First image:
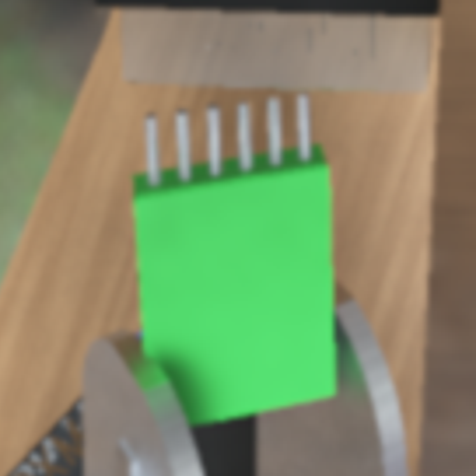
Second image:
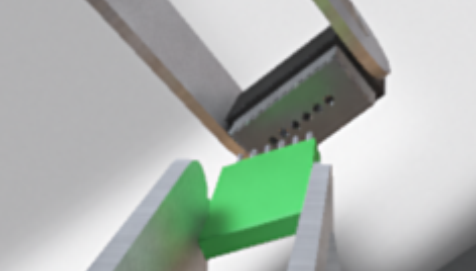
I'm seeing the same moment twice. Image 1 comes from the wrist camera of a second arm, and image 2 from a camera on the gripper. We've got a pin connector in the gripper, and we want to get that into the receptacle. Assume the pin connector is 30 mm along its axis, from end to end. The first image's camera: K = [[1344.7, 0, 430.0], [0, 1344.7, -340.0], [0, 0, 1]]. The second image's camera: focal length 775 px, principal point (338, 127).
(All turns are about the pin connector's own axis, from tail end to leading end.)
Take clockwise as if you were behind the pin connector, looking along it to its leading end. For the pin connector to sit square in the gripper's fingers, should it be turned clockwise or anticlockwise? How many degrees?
clockwise, 19 degrees
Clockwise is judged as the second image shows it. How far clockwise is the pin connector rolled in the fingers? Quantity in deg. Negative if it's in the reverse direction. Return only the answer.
-19
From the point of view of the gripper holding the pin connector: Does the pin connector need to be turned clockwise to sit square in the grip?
yes
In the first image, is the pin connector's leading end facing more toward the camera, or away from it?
toward
